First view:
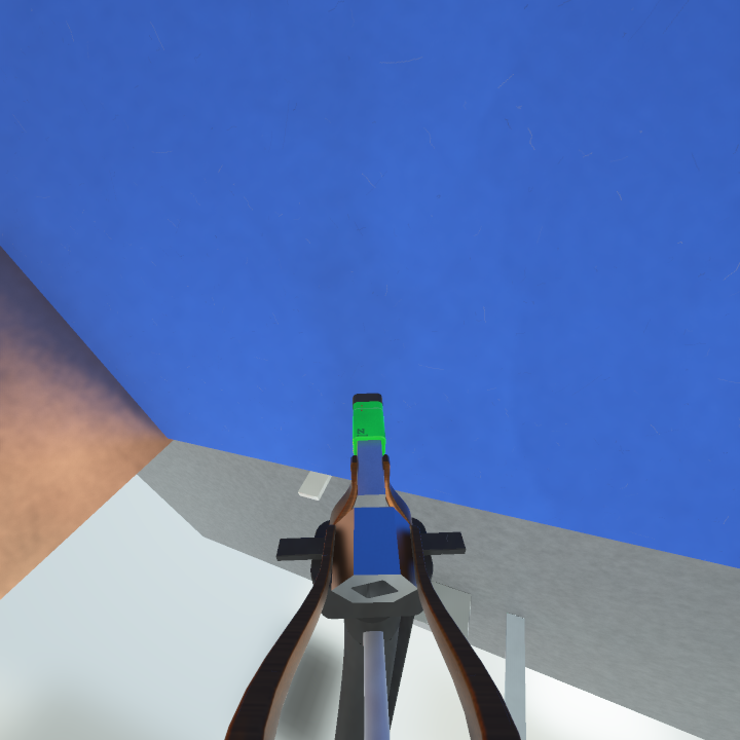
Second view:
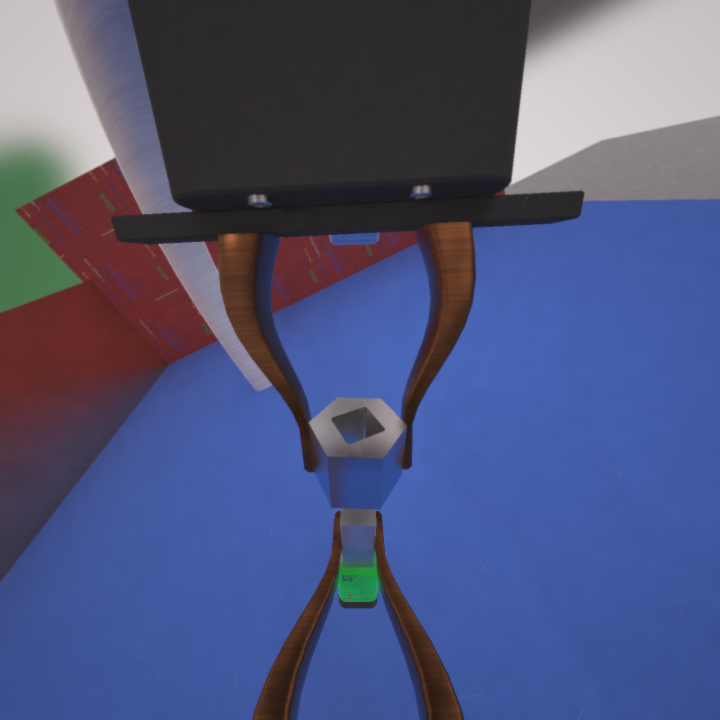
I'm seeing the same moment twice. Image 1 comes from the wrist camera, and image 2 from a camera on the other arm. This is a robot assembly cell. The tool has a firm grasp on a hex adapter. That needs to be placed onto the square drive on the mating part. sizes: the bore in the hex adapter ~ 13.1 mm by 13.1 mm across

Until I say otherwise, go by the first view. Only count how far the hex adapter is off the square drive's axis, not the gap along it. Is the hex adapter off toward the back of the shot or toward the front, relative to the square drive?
Toward the front
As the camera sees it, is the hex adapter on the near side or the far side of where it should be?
the near side
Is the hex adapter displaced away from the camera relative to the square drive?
No
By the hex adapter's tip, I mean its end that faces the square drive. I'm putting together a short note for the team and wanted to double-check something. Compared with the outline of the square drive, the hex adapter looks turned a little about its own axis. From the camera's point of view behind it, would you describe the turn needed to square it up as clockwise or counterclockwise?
Clockwise
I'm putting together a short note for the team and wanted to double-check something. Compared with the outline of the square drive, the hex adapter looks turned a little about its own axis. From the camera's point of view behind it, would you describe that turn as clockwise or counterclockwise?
Counterclockwise
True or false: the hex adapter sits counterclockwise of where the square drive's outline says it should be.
True.
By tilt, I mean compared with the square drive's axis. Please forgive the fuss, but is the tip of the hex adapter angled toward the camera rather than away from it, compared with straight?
No
